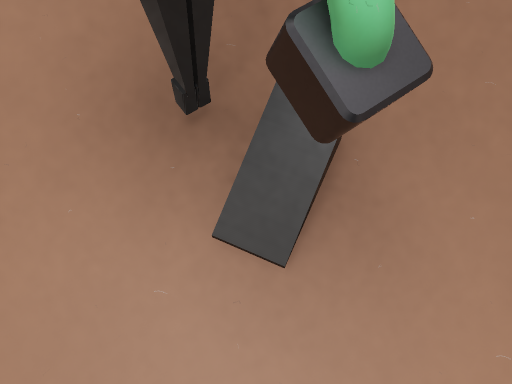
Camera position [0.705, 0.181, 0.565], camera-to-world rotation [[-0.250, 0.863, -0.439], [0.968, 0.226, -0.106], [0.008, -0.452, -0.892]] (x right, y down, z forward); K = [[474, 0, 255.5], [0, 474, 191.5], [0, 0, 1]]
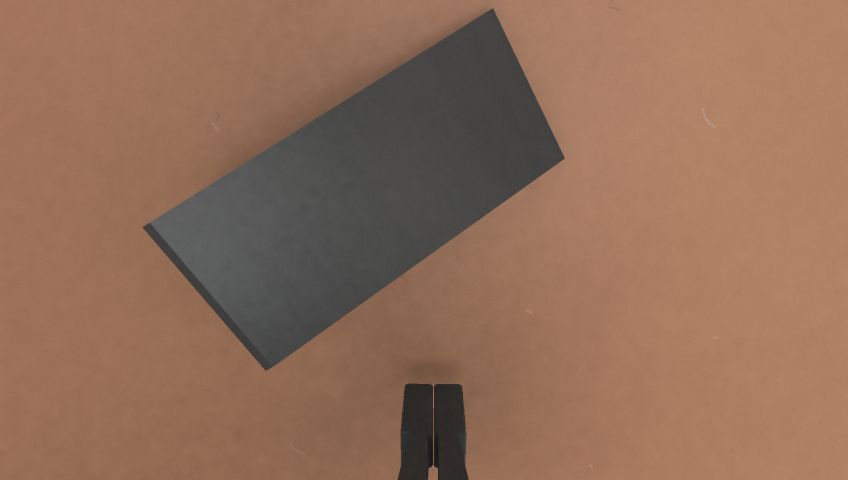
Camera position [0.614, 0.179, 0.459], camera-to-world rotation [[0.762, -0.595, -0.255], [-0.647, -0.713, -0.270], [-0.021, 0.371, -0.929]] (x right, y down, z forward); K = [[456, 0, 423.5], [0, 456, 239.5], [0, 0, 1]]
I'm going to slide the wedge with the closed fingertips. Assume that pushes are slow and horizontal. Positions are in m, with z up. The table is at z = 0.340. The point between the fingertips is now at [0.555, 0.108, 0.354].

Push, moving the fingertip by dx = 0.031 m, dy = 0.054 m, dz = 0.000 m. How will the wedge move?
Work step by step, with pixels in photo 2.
The push goes from [433, 400] to [387, 193].
In photo 2, it goes mostly up.
The center of mass is at [343, 203].
The push's line passes right of the center of mass.
Pushing up, right of the center of mass, turns it counterclockwise.
Answer: It slides, and turns counterclockwise by about 25° (seen from above).

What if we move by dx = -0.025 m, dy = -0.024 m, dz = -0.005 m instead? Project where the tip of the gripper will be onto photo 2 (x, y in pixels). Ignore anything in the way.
[422, 474]

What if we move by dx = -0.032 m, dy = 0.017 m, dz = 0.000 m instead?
[312, 419]

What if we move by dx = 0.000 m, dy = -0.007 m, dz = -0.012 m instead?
[447, 387]
